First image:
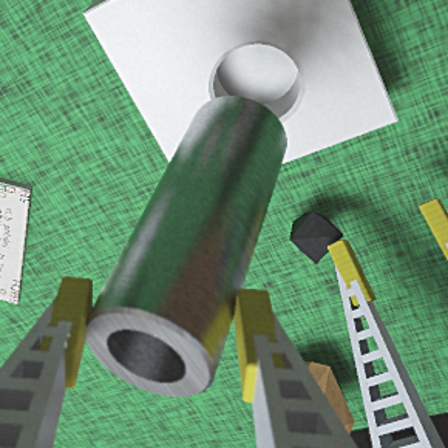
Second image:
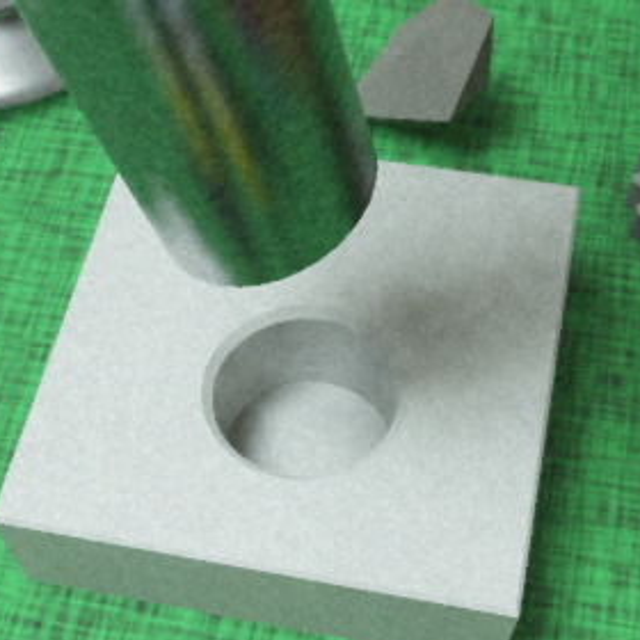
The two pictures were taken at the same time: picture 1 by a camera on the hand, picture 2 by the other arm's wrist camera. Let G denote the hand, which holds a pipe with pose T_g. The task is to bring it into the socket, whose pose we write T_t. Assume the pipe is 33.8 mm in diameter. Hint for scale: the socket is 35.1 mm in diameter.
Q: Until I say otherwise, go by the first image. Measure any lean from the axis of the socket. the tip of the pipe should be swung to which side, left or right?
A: left
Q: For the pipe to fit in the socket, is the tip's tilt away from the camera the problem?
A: No
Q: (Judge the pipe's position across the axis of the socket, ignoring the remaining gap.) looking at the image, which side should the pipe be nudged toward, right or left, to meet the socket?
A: right
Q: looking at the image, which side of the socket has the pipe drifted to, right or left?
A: left
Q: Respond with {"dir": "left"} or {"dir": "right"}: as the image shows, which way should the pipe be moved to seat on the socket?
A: {"dir": "right"}
